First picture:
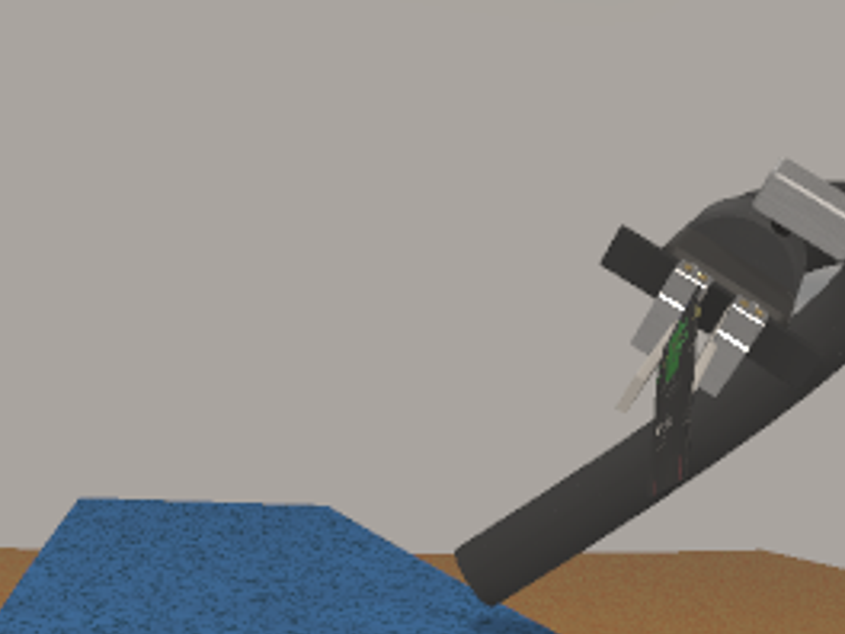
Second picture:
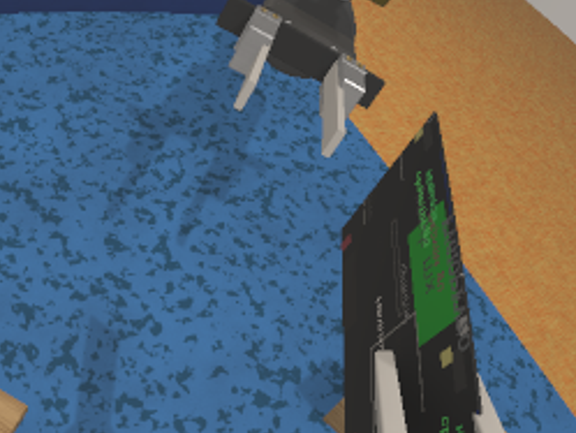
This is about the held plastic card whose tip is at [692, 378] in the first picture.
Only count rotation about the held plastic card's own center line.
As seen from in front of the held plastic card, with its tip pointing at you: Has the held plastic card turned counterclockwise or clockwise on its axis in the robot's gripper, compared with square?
Counterclockwise
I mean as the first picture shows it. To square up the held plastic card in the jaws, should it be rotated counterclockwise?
No
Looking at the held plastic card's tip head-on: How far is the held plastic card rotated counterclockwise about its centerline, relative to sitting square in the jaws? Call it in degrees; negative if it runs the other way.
27
